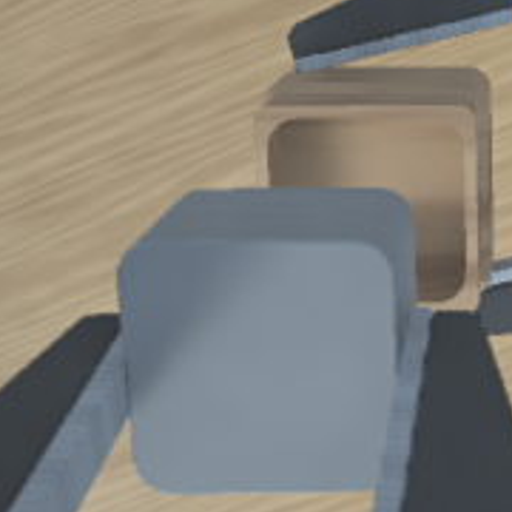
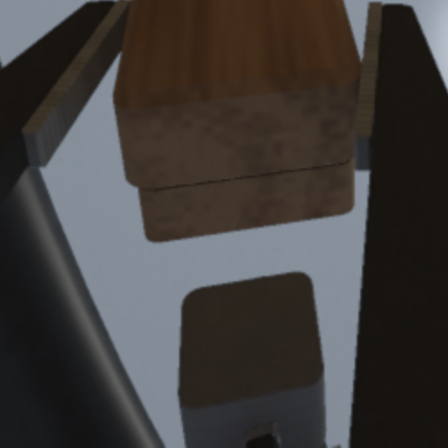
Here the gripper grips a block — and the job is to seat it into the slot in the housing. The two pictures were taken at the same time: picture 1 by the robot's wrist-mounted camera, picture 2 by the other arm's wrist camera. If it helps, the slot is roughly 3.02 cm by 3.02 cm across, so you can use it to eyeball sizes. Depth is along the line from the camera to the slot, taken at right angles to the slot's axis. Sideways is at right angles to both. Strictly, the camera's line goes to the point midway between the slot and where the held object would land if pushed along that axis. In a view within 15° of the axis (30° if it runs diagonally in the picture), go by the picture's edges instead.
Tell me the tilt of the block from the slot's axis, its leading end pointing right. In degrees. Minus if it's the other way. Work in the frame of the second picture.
0
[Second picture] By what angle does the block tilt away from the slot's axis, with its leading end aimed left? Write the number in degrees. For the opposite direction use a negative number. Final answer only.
0
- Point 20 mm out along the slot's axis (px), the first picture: [350, 252]
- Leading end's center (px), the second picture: [250, 333]
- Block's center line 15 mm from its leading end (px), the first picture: [272, 350]
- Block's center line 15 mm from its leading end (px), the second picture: [254, 382]
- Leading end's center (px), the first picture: [298, 301]
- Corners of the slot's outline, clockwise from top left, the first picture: [264, 118], [463, 117], [467, 303], [276, 305]
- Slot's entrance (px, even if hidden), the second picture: [249, 157]
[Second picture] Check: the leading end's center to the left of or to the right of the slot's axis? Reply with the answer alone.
Left
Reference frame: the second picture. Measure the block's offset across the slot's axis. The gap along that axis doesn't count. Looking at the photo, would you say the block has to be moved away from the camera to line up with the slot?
No
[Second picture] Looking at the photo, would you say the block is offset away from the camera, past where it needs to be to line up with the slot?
Yes
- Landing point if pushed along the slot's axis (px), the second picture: [234, 151]
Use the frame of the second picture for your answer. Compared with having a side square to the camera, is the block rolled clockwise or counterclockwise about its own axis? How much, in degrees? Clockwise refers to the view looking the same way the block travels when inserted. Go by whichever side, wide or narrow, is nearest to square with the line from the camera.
2° counterclockwise
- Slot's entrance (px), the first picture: [368, 212]
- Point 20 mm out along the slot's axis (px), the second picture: [255, 240]
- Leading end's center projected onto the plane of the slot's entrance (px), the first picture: [353, 196]
